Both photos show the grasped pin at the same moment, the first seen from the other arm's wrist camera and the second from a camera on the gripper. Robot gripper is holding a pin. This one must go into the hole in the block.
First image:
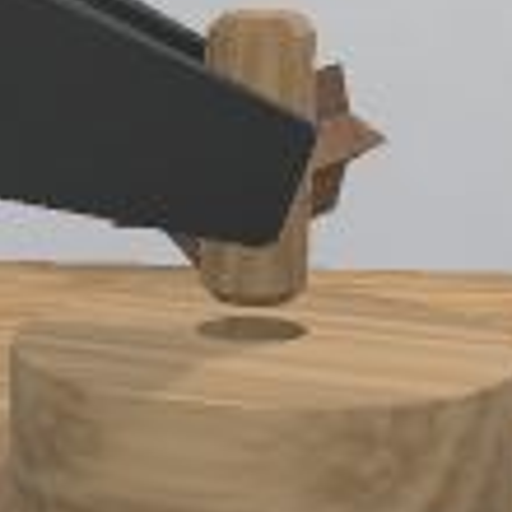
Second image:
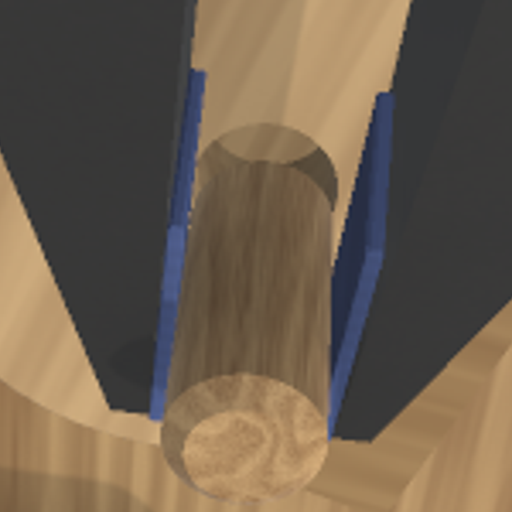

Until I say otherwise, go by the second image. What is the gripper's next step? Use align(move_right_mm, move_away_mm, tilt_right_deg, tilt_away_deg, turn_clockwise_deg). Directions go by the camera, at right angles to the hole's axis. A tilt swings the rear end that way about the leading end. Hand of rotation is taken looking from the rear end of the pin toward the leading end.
align(0.0, -0.1, 0, 0, 0)
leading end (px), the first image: [253, 298]
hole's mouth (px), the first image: [251, 329]
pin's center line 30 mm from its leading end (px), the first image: [260, 64]
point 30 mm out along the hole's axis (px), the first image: [258, 96]
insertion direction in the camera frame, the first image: [0.00, 0.97, 0.23]
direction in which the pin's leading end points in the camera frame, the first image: [0.00, 0.97, 0.23]
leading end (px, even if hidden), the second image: [262, 213]
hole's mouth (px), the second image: [264, 190]
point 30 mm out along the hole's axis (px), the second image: [249, 377]
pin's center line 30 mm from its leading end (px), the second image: [246, 408]
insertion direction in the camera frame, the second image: [0.10, -0.69, 0.71]
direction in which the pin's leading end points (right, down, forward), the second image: [0.10, -0.69, 0.71]
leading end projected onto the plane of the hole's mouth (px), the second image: [264, 191]
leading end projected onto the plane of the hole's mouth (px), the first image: [252, 329]
